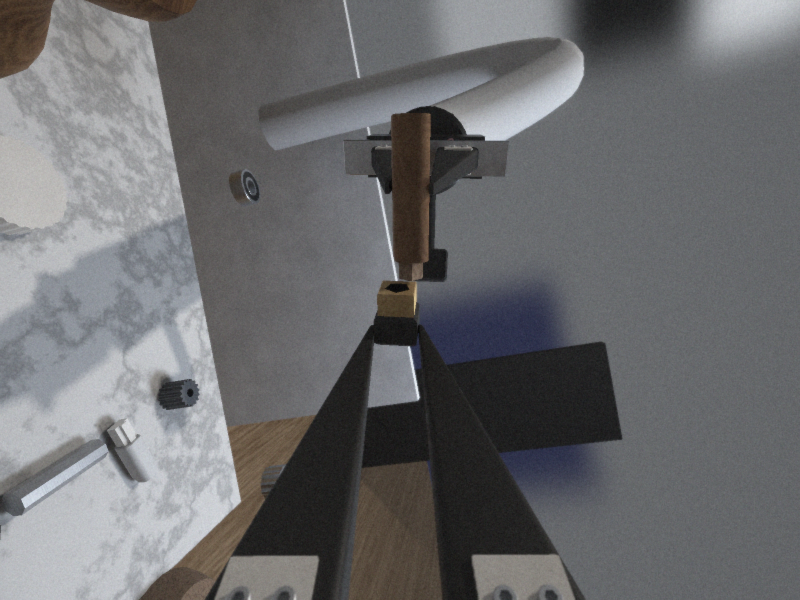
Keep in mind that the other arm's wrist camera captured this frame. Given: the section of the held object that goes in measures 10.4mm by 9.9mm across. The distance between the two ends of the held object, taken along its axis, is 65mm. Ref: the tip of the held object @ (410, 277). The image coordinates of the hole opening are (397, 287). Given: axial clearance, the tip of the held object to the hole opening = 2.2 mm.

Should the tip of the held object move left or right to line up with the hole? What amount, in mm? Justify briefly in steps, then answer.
Tip at (410, 277), hole at (397, 287)
Gap along the axis ≈ 2.2 mm
Pushed straight in, it lands at (410, 282)
Its miss has a component of 12.8 px right
Scale that way ≈ 2.31 px/mm
Offset = 12.8 / 2.31 = 5.5 mm
Final answer: left, 5.5 mm
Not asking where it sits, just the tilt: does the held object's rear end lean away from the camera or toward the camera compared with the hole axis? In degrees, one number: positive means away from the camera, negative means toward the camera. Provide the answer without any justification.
5
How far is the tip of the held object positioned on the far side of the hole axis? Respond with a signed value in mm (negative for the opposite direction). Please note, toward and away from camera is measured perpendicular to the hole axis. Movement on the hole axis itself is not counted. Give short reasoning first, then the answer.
Tip at (410, 277), hole at (397, 287)
Gap along the axis ≈ 2.2 mm
Pushed straight in, it lands at (410, 282)
Its miss has a component of 5.6 px away from the camera
Scale that way ≈ 0.89 px/mm
Offset = 5.6 / 0.89 = 6.3 mm
Final answer: 6.3
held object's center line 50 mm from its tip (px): (410, 156)
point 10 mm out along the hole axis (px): (397, 265)
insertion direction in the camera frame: [0.00, 0.91, 0.42]
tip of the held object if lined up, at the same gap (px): (397, 282)
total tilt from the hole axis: 5°
